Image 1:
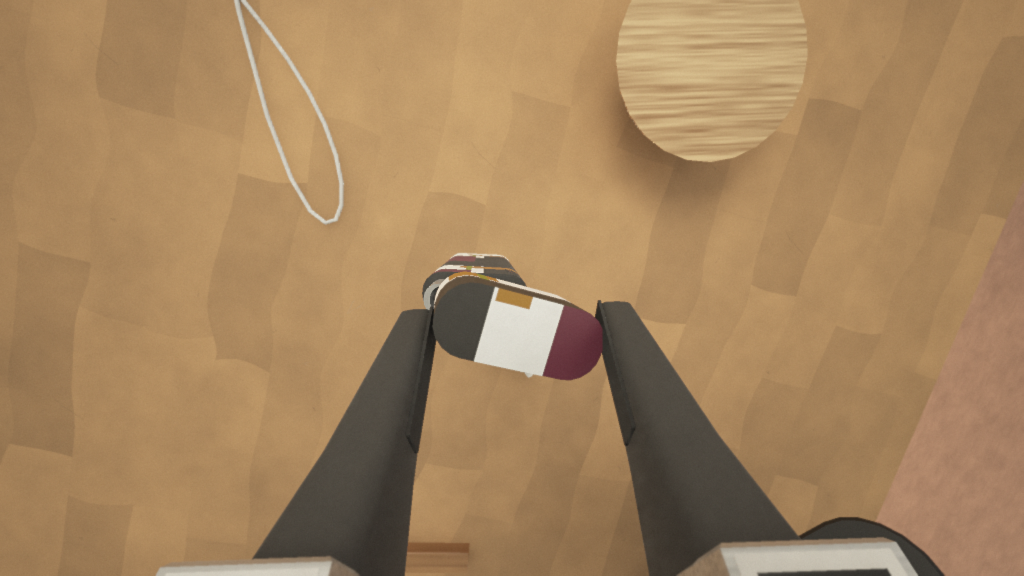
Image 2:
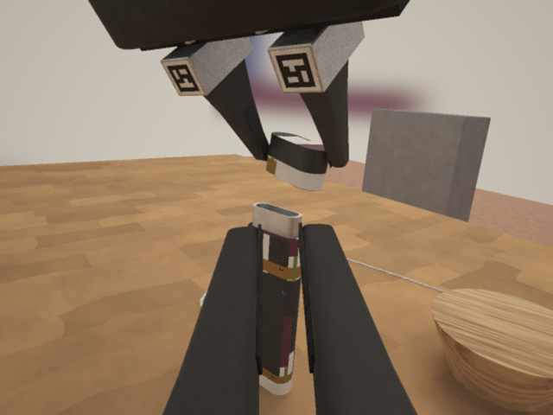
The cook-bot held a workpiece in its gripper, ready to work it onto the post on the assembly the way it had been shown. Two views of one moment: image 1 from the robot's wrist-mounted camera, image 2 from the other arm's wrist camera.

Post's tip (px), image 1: (474, 301)
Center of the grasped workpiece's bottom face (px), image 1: (506, 312)
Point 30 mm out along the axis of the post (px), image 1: (471, 326)
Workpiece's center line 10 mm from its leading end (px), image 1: (513, 322)
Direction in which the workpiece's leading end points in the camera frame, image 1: [-0.19, -0.16, 0.97]
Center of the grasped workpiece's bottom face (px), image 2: (293, 178)
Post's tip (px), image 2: (276, 209)
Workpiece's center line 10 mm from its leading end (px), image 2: (296, 159)
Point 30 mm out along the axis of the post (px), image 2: (280, 153)
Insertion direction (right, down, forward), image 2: [-0.06, 0.96, 0.29]
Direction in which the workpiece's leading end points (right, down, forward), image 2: [-0.16, 0.92, 0.35]
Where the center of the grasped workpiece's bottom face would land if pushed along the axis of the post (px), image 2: (290, 213)
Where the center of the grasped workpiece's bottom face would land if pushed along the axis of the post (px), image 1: (502, 299)
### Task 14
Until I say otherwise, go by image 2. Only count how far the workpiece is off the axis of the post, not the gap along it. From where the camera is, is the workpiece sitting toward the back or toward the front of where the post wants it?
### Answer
front
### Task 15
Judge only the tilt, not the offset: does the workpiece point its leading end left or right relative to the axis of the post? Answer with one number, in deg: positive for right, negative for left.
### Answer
-6
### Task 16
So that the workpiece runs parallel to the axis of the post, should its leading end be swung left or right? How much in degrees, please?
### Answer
Right, 6°
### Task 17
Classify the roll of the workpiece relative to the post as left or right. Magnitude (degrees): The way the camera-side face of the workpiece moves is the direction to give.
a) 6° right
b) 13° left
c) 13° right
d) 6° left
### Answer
b
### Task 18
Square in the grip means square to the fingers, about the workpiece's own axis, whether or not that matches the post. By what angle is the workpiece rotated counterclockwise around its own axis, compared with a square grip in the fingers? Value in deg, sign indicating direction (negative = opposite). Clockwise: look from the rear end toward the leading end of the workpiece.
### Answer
-19
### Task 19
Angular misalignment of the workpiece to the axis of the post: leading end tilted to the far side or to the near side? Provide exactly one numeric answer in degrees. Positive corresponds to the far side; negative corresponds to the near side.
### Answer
+4
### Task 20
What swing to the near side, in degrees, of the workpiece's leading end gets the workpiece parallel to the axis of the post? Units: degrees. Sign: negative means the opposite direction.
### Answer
+4
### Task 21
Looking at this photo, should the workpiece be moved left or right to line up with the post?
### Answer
It should be moved left.
